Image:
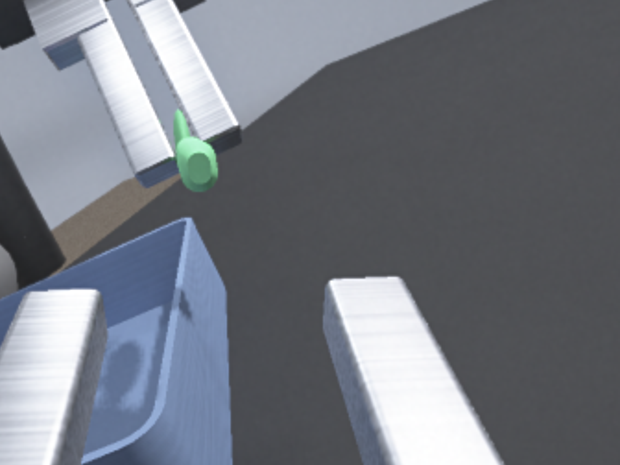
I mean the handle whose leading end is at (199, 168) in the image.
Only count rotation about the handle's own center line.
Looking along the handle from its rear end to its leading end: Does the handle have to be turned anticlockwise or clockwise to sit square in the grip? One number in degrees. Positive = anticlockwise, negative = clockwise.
-17

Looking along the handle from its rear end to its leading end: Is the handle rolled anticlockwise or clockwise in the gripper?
anticlockwise

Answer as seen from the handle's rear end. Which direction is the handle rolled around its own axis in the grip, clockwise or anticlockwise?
anticlockwise

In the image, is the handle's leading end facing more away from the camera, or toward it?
toward
